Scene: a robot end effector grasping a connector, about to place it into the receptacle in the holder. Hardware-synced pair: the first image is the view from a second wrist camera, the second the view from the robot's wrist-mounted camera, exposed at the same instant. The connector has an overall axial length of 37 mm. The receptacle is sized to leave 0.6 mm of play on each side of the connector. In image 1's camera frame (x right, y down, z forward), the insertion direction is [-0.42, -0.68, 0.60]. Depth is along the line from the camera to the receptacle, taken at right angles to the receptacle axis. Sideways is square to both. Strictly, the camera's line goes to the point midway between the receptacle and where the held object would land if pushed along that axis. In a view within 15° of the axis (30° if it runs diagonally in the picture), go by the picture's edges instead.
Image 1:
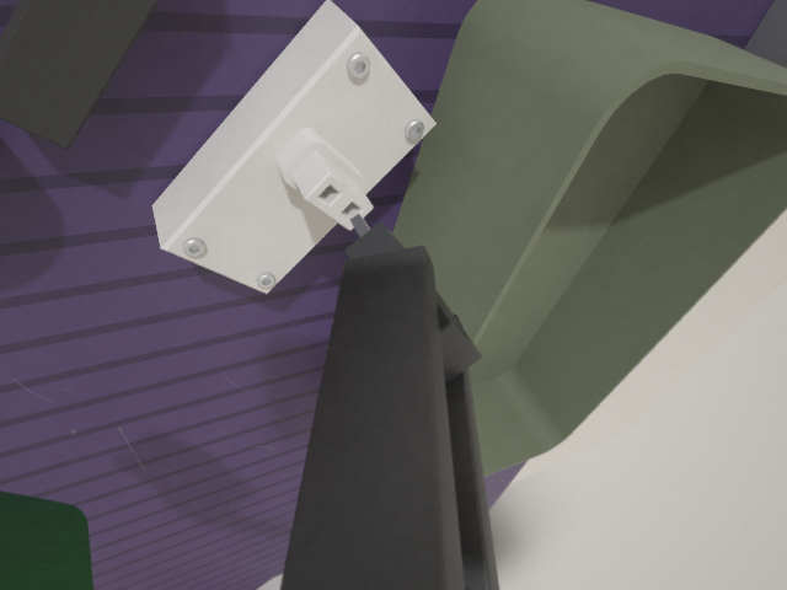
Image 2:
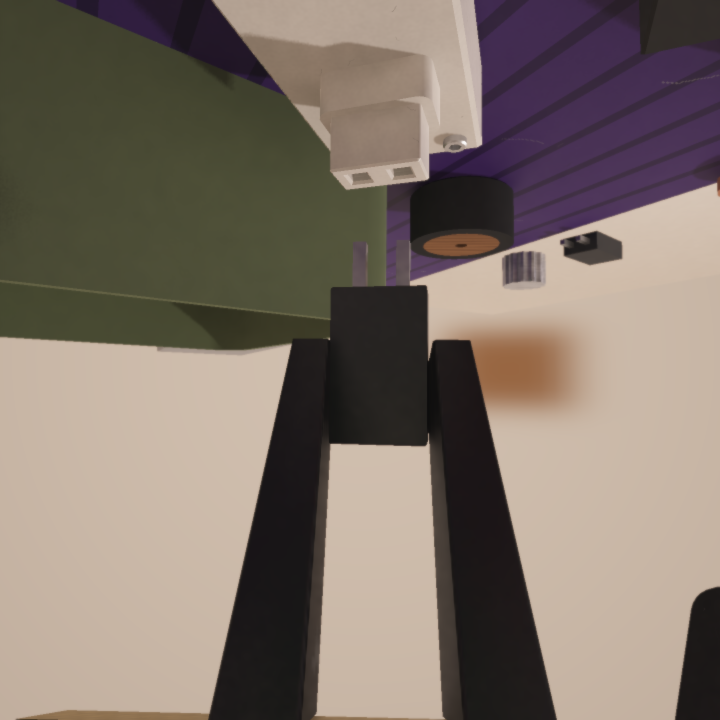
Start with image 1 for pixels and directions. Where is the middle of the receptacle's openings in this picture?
(341, 204)
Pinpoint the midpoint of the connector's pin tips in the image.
(366, 229)
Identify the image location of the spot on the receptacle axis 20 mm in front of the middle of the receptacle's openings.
(374, 258)
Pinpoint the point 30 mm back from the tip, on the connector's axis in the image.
(429, 329)
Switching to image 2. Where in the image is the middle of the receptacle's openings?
(380, 176)
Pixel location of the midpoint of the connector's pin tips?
(381, 242)
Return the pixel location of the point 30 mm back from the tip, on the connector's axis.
(380, 405)
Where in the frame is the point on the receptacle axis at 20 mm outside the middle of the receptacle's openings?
(379, 283)
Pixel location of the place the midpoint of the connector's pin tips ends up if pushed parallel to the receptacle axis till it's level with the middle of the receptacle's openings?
(382, 180)
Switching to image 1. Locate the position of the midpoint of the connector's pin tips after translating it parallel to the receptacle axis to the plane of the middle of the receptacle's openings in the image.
(346, 199)
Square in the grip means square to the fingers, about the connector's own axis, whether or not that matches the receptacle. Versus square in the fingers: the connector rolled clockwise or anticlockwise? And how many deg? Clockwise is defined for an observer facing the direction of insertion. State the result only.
Anticlockwise, 8.1°
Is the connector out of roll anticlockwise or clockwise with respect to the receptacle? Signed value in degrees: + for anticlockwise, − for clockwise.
-8.4
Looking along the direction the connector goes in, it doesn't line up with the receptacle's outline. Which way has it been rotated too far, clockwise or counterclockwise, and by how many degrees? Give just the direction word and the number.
clockwise 8.4
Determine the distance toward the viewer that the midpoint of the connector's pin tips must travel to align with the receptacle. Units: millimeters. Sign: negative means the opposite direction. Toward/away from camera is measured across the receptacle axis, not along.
-0.5
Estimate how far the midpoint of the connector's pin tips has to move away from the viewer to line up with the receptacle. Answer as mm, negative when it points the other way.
0.5
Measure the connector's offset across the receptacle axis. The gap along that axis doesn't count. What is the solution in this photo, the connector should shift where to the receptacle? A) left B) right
A
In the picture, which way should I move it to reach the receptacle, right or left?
left
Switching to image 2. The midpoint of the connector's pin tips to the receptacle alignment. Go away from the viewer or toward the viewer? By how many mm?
Toward, 1.7 mm
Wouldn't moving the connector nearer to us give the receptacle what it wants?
Yes
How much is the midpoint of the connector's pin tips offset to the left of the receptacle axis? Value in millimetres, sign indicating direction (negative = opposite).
-0.4
